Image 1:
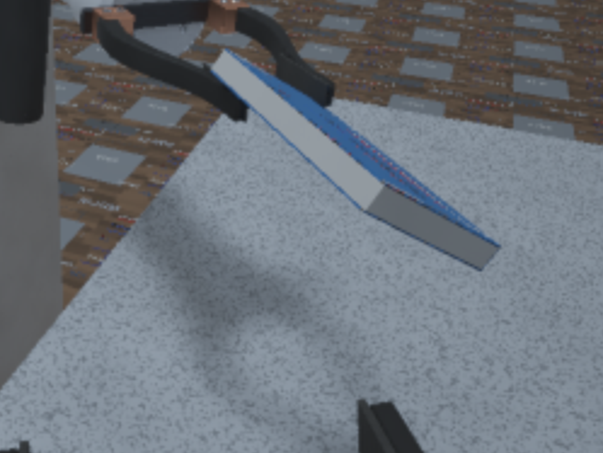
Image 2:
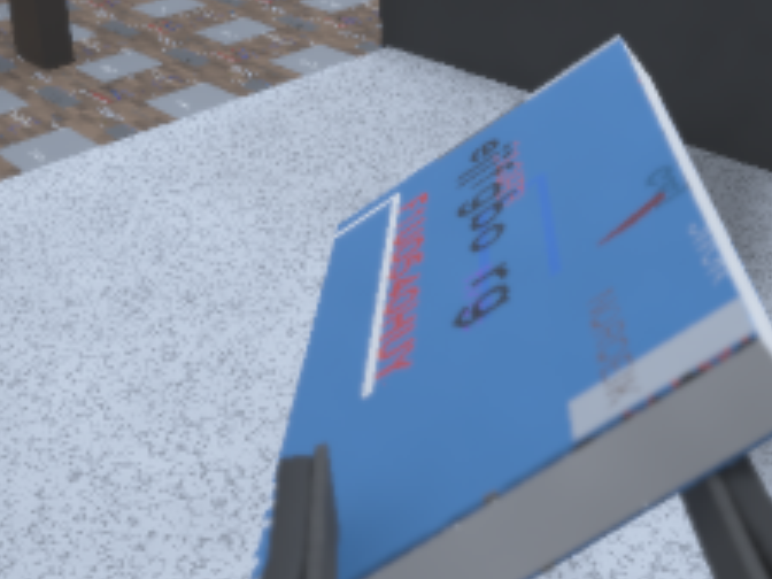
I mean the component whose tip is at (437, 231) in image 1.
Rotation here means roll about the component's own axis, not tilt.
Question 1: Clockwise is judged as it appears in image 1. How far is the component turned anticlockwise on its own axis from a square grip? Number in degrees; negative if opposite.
-31
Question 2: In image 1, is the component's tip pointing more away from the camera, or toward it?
toward
